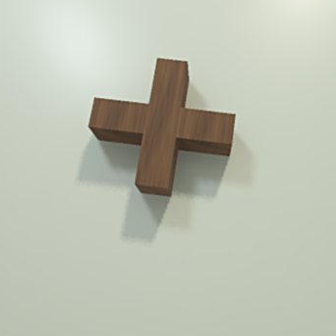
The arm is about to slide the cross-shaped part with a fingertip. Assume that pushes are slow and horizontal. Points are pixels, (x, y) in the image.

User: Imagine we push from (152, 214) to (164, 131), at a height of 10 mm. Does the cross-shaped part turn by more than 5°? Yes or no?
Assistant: No
